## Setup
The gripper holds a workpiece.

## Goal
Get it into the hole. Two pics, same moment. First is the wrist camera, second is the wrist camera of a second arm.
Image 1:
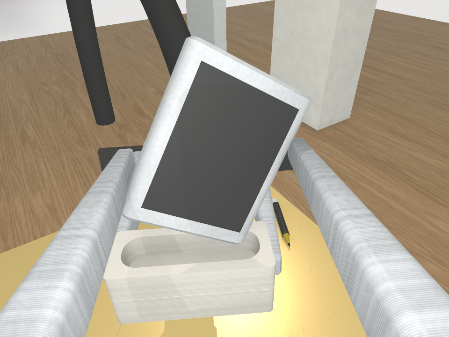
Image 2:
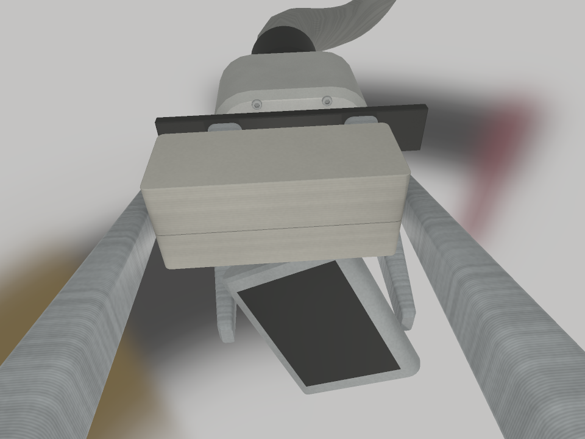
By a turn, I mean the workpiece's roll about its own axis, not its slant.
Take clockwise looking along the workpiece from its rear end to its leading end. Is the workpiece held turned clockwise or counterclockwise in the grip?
Counterclockwise

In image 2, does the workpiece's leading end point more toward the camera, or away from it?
Toward

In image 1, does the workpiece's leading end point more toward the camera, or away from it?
Away
